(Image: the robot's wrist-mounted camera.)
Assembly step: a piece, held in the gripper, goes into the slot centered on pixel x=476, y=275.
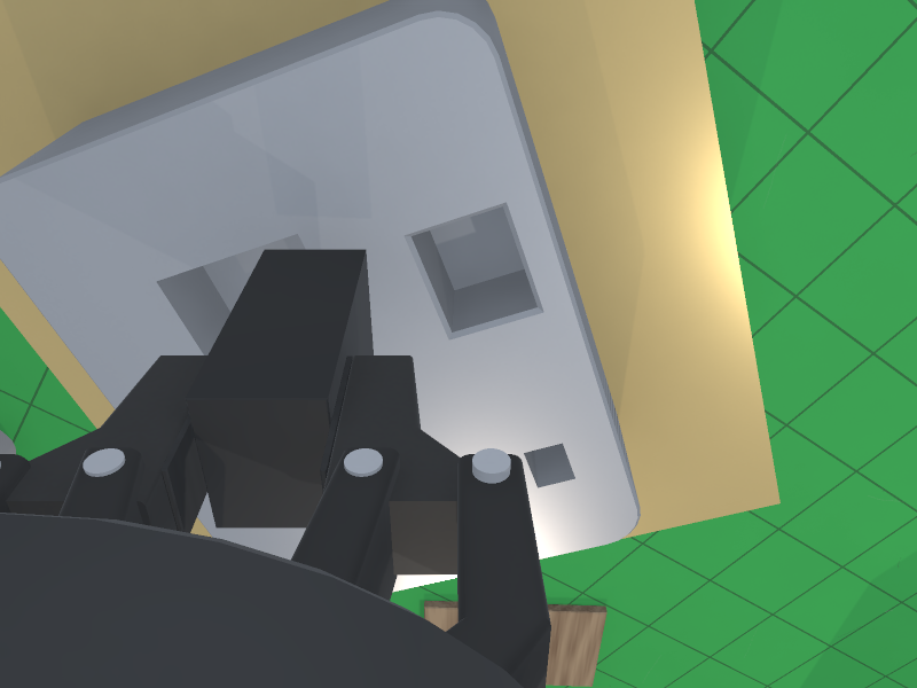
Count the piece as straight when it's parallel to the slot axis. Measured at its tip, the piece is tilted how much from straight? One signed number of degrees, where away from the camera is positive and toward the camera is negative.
+2°

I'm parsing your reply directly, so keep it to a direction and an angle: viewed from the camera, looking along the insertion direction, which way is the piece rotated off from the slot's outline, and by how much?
clockwise 20°

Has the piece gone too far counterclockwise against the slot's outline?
No

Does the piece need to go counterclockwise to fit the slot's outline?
Yes

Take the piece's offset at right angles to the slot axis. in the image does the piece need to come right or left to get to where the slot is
right

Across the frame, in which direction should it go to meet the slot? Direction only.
right

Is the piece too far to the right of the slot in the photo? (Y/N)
N
